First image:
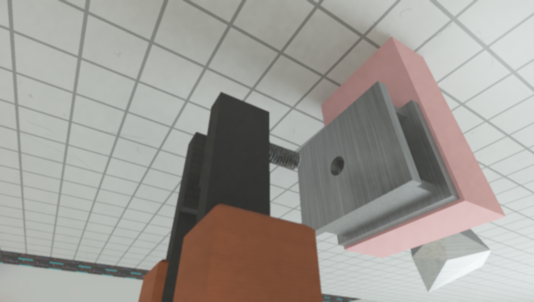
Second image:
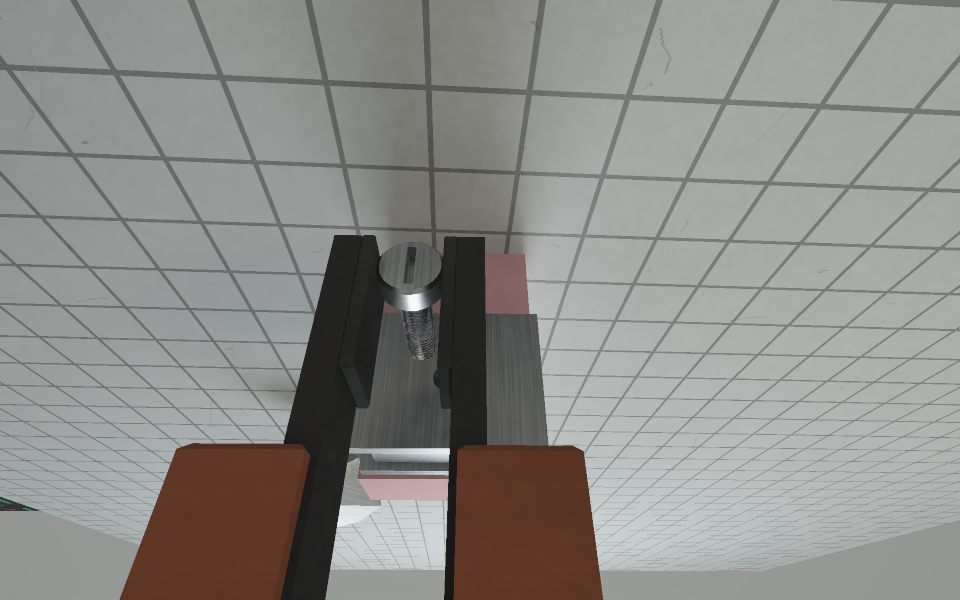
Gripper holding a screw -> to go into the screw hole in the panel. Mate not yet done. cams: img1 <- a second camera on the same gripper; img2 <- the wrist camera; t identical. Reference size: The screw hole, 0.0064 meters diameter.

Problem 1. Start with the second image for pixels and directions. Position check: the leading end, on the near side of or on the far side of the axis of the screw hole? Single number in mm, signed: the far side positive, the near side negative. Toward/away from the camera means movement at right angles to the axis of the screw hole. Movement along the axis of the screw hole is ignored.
0.8
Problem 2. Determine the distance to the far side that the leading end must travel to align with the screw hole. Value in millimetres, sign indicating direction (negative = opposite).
-0.8
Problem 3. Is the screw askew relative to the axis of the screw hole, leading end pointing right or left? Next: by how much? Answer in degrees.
0.0°
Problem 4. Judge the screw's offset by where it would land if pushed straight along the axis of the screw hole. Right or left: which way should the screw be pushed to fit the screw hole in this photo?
It should be pushed to the right.
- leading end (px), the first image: (295, 161)
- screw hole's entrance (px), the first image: (337, 165)
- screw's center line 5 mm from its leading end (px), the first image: (282, 156)
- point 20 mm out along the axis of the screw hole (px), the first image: (283, 146)
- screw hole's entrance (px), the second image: (446, 377)
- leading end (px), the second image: (422, 348)
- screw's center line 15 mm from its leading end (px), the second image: (416, 307)
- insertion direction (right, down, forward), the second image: [-0.02, 0.59, 0.81]
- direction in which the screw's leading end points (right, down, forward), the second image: [-0.02, 0.59, 0.81]
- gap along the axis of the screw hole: 12.6 mm
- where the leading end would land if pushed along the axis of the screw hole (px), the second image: (426, 376)
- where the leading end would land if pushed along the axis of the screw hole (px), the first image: (327, 172)
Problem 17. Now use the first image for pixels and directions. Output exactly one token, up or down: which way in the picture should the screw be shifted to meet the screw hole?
up
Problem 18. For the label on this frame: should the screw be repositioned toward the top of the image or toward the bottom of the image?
Top
